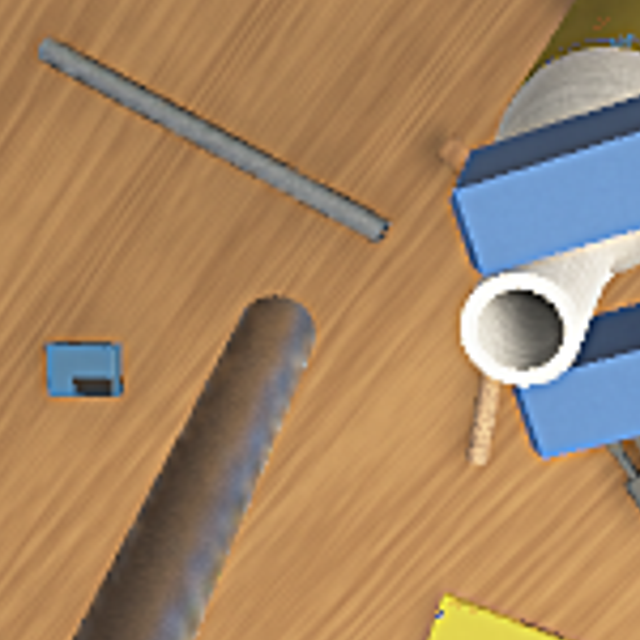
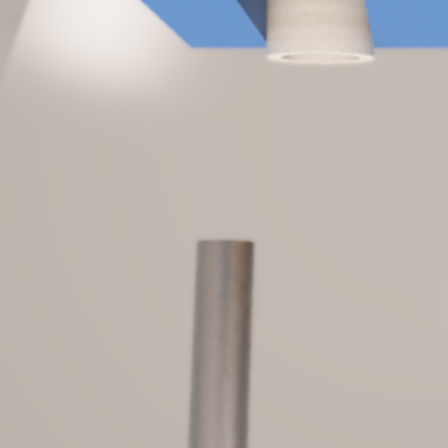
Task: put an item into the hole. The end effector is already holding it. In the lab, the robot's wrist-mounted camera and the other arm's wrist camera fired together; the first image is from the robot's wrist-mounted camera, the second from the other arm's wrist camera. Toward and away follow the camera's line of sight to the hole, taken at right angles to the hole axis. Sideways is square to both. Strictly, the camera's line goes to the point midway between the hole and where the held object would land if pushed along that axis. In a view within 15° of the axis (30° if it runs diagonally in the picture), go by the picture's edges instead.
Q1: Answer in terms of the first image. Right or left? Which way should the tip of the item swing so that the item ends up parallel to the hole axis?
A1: Right
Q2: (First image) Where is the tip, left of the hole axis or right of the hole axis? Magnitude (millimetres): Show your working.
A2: Tip at (276, 333), hole at (520, 330)
Gap along the axis ≈ 29.5 mm
Pushed straight in, it lands at (341, 244)
Its miss has a component of 197.7 px left
Scale that way ≈ 7.33 px/mm
Offset = 197.7 / 7.33 = 27.0 mm
Final answer: Left, 27.0 mm
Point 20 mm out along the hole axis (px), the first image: (490, 395)
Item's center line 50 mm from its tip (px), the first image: (189, 521)
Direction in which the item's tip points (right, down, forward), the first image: [0.23, -0.52, 0.82]
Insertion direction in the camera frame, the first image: [0.35, -0.55, 0.76]
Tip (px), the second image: (225, 241)
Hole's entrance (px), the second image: (320, 57)
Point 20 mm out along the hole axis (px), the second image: (320, 189)
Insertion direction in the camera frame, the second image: [0.00, -1.00, 0.03]
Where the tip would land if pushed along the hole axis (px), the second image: (226, 70)
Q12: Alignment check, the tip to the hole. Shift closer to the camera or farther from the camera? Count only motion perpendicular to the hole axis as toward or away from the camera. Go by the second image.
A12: Closer
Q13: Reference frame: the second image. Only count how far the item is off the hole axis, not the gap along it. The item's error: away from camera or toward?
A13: Away from the camera.
